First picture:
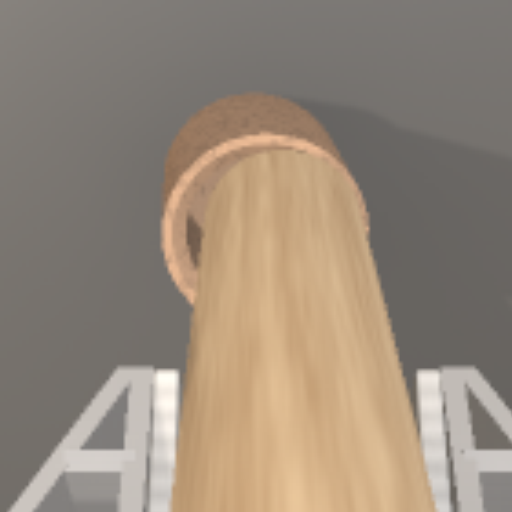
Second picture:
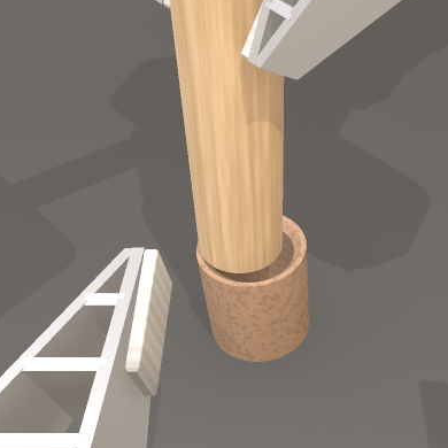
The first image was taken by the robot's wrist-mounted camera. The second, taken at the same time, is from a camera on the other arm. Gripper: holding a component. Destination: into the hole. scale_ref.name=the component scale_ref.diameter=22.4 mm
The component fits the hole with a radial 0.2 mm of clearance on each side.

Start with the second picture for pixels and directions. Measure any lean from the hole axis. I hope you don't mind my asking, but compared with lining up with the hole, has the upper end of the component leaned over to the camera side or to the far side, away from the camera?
Camera side
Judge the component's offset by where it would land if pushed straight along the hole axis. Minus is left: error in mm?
-2.7 mm
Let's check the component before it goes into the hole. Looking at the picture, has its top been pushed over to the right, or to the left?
Right
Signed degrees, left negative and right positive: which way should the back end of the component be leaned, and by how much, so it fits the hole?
-3°
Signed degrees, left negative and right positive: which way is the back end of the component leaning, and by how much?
+3°
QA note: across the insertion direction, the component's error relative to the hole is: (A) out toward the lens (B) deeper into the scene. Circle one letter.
B
